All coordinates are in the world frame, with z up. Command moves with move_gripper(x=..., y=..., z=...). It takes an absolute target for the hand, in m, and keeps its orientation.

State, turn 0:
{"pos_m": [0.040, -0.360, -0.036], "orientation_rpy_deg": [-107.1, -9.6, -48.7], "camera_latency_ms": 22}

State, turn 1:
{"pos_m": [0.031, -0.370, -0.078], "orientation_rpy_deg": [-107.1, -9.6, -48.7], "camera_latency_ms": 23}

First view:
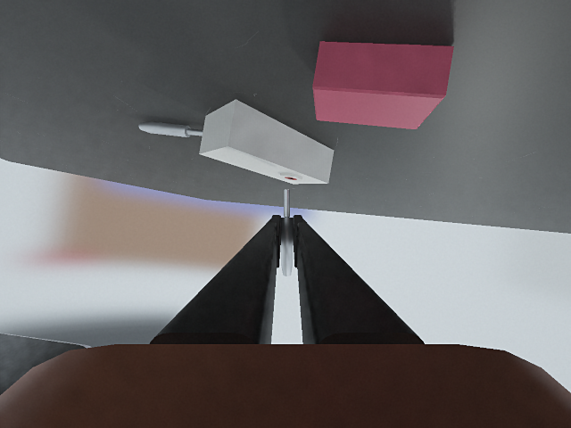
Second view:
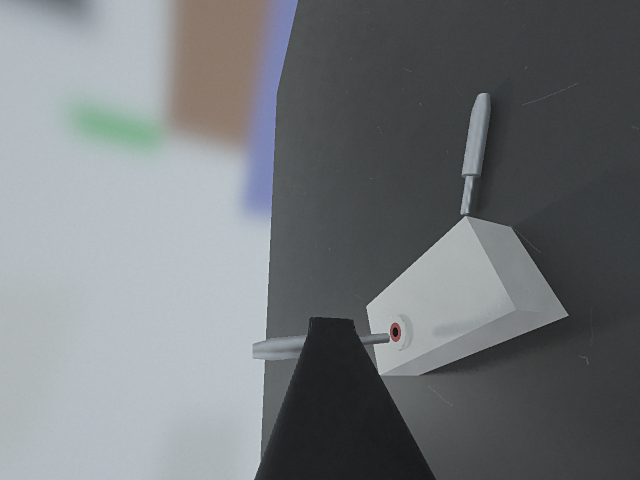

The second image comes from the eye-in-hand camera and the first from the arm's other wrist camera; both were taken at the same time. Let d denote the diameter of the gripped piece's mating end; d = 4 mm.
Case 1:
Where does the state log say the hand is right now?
[0.031, -0.370, -0.078]
